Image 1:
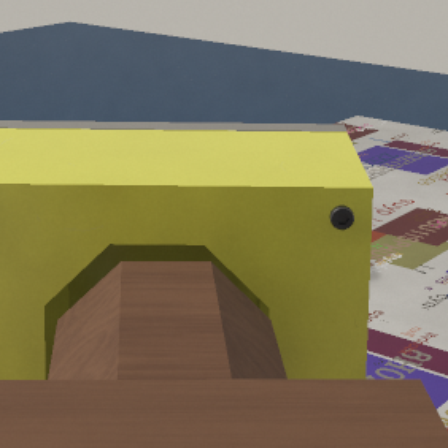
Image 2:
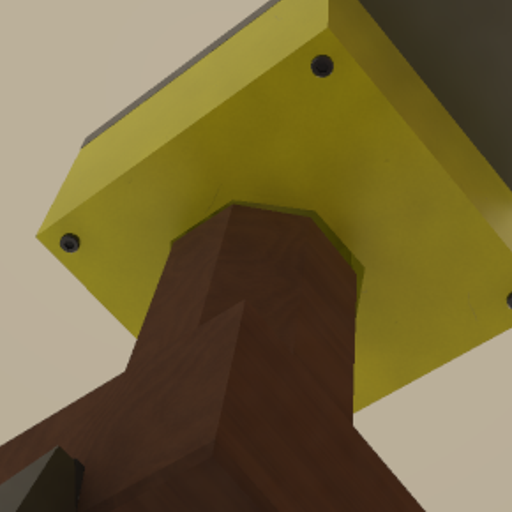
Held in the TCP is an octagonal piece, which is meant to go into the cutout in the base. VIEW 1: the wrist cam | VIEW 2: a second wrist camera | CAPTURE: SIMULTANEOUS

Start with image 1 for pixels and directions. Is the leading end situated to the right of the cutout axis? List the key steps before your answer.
Leading end at (163, 359), cutout at (156, 350)
Gap along the axis ≈ 2.4 mm
Pushed straight in, it lands at (164, 353)
Its miss has a component of 8.1 px right
Scale that way ≈ 5.42 px/mm
Offset = 8.1 / 5.42 = 1.5 mm
=> yes

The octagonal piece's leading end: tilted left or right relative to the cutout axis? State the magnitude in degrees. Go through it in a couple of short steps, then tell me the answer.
Leading end at (163, 359)
20 mm back along its center line: (166, 412)
If it were straight, that would be at (159, 412)
The difference has a component of 7.7 px right
At about 6.05 px/mm, that's 7.7 / 6.05 = 1.3 mm
Its tail end leans asin(1.3 / 20) = 4° that way, so its leading end points left
=> 4° left

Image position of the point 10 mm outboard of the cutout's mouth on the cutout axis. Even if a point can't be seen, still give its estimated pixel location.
(154, 375)

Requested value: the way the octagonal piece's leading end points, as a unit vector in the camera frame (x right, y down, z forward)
[-0.06, -0.19, 0.98]

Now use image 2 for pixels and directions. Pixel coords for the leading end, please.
(259, 288)

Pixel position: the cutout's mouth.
(263, 287)

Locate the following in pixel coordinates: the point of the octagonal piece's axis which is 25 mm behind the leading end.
(245, 361)

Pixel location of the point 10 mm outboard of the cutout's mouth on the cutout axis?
(259, 316)

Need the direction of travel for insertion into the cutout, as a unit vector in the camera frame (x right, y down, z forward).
[0.11, -0.40, 0.91]

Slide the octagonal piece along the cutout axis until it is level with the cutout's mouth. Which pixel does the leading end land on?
(260, 281)

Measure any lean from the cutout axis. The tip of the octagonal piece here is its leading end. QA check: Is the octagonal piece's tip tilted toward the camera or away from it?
The tip is tilted 3° away from the camera.

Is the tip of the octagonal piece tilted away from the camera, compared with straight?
Yes
